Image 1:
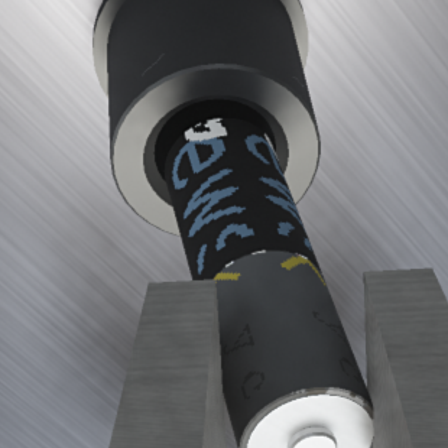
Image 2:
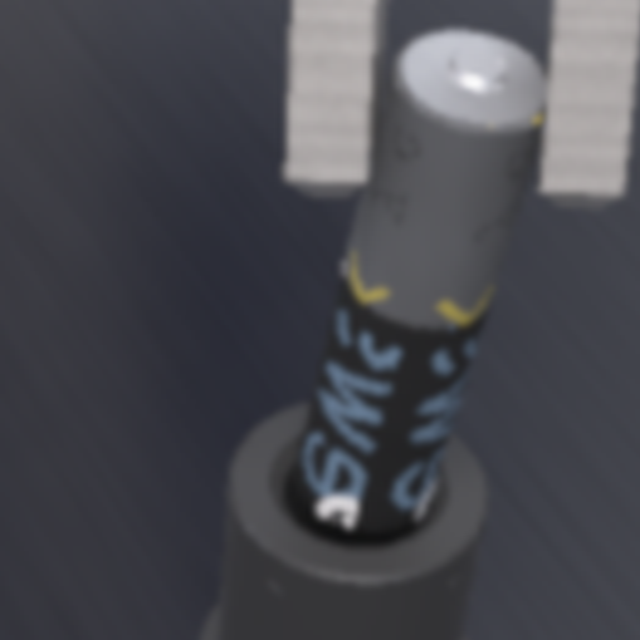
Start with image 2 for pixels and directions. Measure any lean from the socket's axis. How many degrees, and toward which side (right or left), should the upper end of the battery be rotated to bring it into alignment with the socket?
6° to the left
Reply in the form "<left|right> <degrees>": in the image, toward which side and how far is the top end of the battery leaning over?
right 6
